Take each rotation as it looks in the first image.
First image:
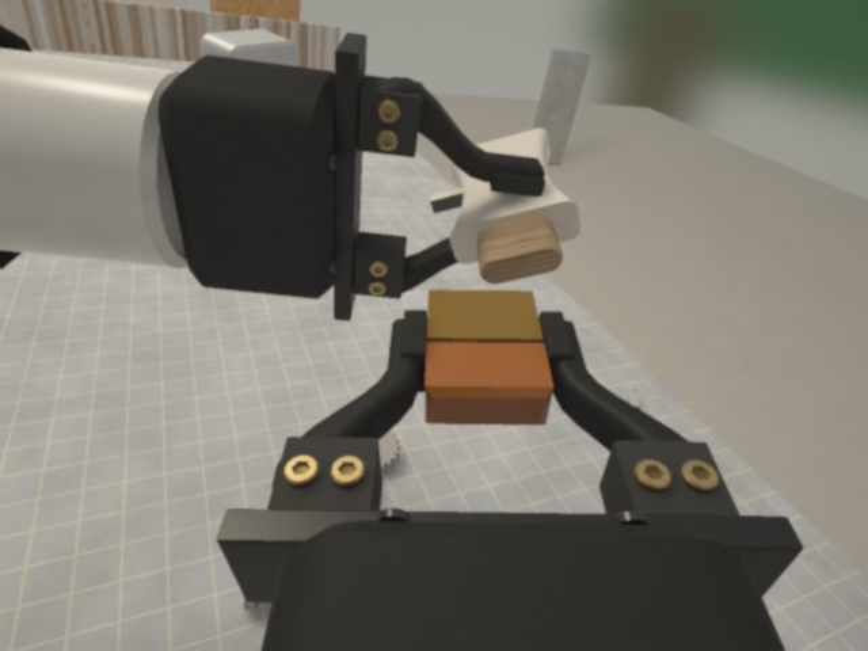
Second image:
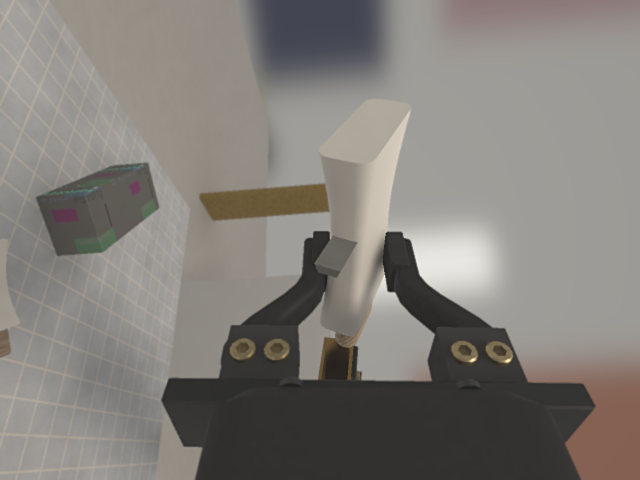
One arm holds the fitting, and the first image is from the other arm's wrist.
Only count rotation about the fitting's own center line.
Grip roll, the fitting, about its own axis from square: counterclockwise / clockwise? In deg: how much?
Counterclockwise, 23°
